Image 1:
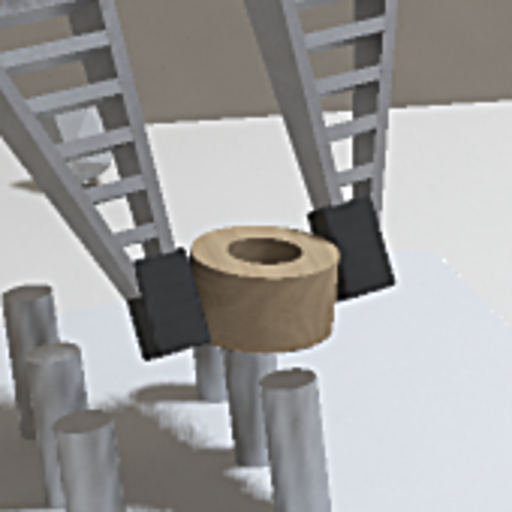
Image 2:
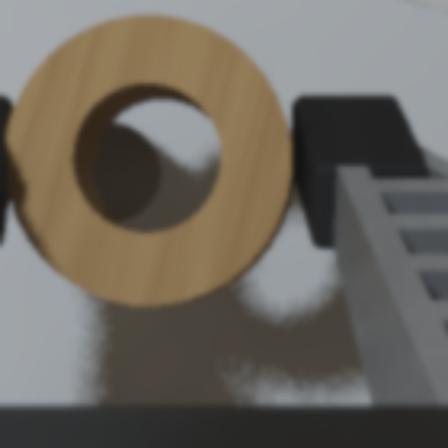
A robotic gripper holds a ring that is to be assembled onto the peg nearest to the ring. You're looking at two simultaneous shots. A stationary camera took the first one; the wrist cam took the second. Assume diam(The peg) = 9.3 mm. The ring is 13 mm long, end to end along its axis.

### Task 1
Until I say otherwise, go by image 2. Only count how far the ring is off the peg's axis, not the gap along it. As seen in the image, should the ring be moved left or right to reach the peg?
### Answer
Left
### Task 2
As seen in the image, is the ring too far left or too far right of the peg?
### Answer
Too far right
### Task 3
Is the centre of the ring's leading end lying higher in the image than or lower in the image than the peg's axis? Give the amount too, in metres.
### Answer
higher, 0.001 m
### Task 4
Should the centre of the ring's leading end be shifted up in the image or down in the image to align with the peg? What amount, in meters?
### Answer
down, 0.001 m
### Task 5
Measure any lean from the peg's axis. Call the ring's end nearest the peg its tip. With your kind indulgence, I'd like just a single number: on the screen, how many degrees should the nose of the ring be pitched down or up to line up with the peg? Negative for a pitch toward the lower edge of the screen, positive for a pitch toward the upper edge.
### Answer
+6°
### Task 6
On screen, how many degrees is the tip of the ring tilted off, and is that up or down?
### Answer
6°, down
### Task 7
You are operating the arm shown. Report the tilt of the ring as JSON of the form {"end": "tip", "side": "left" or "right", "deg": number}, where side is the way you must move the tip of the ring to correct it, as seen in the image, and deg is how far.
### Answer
{"end": "tip", "side": "left", "deg": 8}
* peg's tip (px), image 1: [288, 379]
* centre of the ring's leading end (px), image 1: [259, 326]
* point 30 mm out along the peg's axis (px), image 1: [268, 205]
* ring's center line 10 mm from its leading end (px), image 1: [263, 268]
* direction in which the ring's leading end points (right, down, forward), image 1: [-0.11, 0.96, 0.26]
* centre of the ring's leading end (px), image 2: [162, 168]
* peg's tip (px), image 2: [112, 172]
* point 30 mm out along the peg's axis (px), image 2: [115, 189]
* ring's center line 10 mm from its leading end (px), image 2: [150, 160]
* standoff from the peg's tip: 0.011 m
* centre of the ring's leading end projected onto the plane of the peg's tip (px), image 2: [157, 163]
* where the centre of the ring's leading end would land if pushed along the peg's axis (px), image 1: [267, 388]
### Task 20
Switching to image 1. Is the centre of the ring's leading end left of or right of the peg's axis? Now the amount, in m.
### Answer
left, 0.004 m
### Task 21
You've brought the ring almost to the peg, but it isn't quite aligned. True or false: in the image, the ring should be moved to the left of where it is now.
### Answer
False
